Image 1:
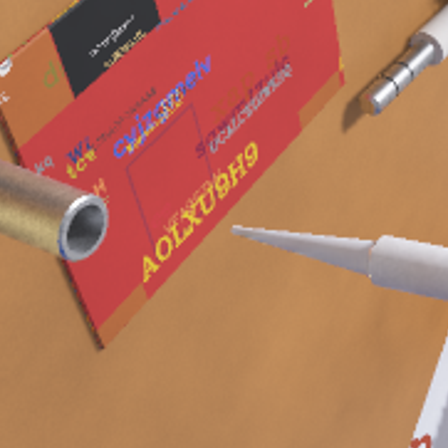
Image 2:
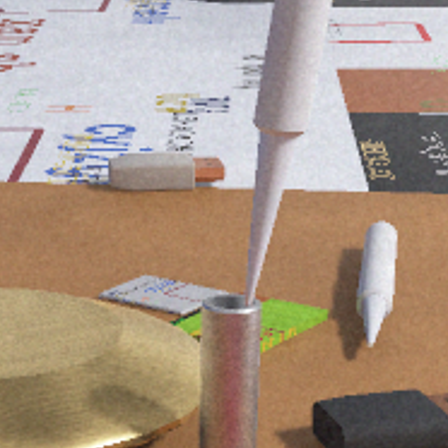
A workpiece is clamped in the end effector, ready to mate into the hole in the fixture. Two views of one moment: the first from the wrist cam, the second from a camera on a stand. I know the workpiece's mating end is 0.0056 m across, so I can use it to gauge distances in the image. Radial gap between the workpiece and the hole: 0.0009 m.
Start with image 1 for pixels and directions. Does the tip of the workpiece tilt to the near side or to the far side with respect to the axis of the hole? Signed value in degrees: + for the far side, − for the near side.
4

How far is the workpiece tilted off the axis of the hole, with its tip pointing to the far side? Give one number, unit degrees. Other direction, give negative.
4

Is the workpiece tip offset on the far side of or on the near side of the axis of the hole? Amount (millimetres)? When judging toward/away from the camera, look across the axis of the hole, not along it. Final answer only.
24.1 mm to the far side

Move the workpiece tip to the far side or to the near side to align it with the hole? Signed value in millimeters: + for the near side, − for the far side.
24.1

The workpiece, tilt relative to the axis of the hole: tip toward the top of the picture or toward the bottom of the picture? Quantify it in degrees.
7° down

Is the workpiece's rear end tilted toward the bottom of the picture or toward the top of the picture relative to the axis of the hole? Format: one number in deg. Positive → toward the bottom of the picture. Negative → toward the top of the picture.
-7
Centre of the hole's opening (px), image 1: (85,229)
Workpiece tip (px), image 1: (233,229)
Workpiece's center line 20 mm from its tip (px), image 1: (342,252)
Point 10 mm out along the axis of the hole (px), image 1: (143,251)
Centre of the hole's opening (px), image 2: (231,302)
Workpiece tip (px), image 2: (247,304)
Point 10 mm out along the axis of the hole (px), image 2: (233,243)
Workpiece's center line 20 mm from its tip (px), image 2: (271,173)
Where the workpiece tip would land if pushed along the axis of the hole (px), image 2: (245,352)
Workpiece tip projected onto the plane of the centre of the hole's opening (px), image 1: (193,214)

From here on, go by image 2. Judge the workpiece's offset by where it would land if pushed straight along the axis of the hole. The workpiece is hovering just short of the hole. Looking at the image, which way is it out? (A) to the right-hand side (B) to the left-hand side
A

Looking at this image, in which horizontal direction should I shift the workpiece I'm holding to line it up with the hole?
To the left.
